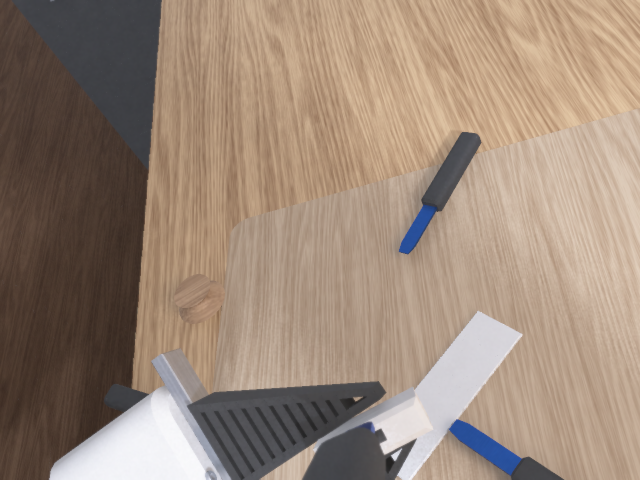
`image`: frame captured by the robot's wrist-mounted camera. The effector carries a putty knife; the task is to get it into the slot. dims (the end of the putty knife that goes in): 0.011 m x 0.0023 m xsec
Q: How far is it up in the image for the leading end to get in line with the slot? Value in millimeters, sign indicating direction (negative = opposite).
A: -5

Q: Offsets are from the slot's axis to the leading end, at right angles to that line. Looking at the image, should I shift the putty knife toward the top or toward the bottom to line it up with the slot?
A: Shift it toward the bottom of the image.

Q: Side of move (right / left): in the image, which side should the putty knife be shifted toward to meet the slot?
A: Right

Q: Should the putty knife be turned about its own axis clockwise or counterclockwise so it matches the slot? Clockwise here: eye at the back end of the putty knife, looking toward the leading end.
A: Counterclockwise

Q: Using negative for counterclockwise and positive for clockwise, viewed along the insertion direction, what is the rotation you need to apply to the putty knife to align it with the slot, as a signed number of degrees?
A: -4°

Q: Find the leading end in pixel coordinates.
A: (358, 427)

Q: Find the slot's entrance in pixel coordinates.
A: (366, 443)

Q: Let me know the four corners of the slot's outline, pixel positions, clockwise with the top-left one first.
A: (345, 446), (381, 428), (387, 439), (351, 458)

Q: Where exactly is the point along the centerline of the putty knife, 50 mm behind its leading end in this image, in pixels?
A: (349, 462)

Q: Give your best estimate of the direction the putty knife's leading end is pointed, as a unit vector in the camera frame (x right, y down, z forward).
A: [0.10, 0.10, 0.99]

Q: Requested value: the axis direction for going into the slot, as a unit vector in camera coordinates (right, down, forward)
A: [0.10, 0.10, 0.99]

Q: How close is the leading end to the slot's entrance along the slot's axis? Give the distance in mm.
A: Hard to tell from nearly end-on: roughly 0 to 3 mm. A side view would settle it.

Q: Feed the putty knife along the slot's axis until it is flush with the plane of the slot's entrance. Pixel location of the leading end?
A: (358, 427)
